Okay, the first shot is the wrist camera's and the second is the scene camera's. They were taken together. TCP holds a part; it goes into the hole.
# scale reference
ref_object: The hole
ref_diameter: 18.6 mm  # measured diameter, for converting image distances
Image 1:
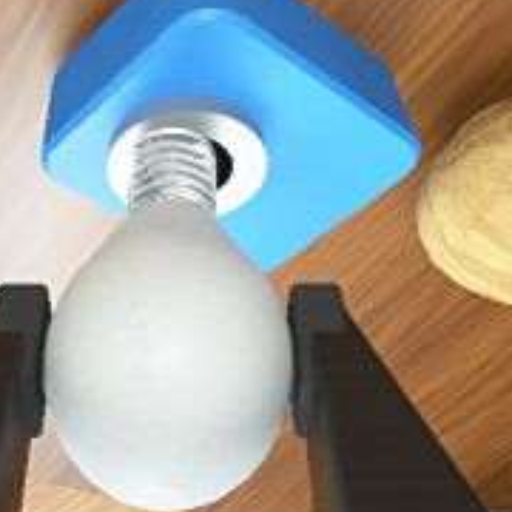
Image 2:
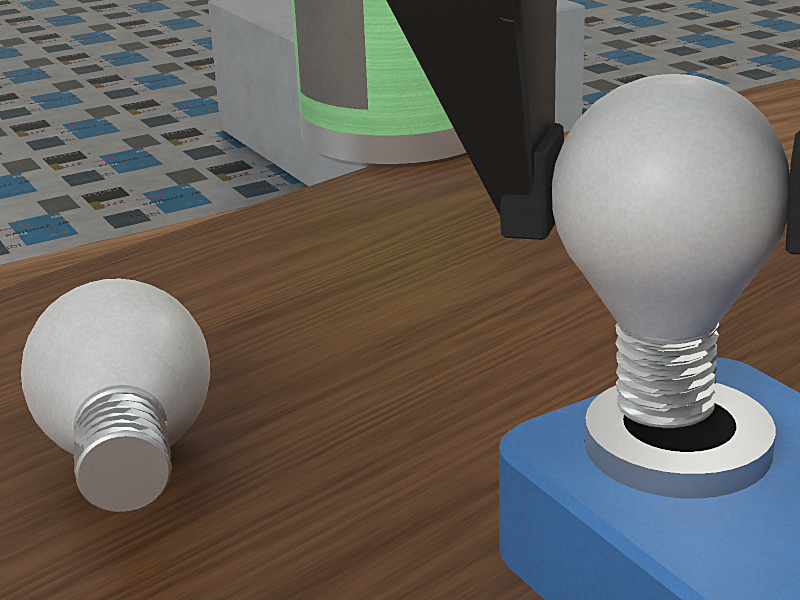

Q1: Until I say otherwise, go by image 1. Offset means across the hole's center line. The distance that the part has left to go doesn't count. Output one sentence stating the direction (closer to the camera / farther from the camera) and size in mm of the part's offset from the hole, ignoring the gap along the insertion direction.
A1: The part is 4 mm closer to the camera.
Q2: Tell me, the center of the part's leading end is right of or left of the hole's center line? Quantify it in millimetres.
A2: Left, 3 mm
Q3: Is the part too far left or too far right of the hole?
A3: left
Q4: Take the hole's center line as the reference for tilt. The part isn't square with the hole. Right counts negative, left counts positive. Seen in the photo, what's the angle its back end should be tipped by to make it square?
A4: -2°
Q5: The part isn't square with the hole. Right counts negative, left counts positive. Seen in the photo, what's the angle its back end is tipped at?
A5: 2°
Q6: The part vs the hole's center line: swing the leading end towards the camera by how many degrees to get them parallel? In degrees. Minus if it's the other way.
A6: 0
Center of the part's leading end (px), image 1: [172, 155]
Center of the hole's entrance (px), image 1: [187, 168]
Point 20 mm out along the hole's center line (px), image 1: [192, 259]
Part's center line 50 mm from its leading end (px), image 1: [167, 438]
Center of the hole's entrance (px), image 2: [679, 421]
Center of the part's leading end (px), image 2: [665, 405]
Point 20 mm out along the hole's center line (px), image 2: [686, 315]
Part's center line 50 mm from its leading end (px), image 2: [670, 123]
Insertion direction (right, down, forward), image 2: [0.04, 0.90, 0.44]
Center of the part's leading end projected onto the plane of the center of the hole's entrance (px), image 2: [665, 407]
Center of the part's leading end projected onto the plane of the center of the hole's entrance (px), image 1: [172, 154]
